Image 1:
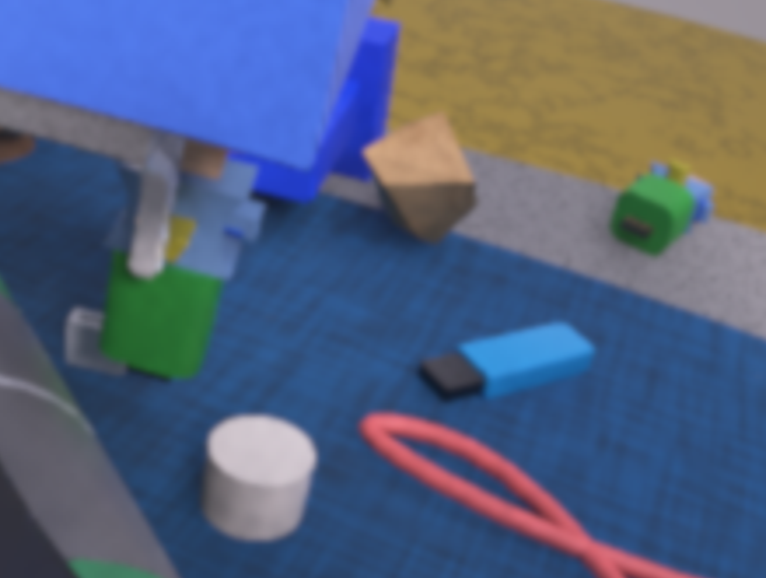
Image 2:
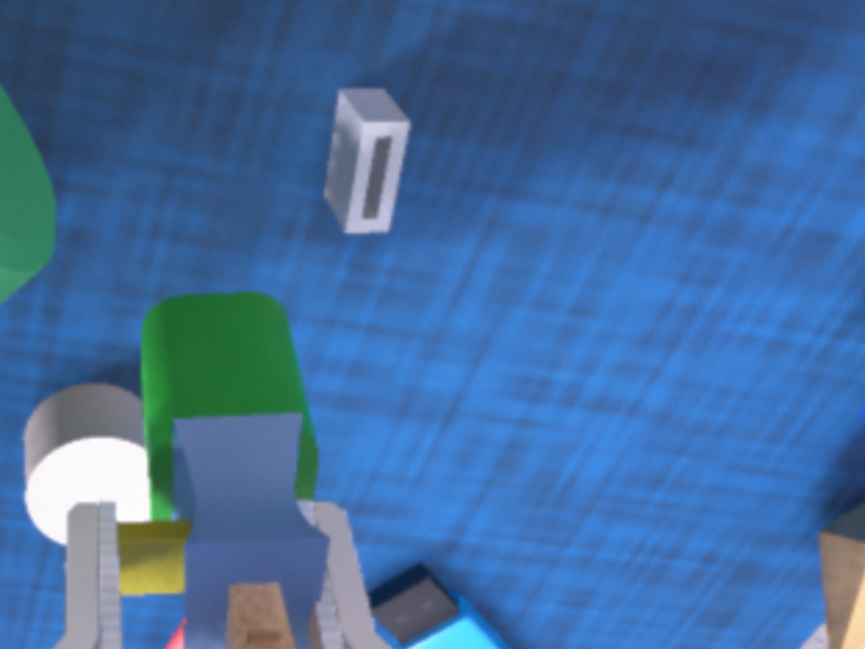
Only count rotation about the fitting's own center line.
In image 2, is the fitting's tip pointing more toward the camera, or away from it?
away
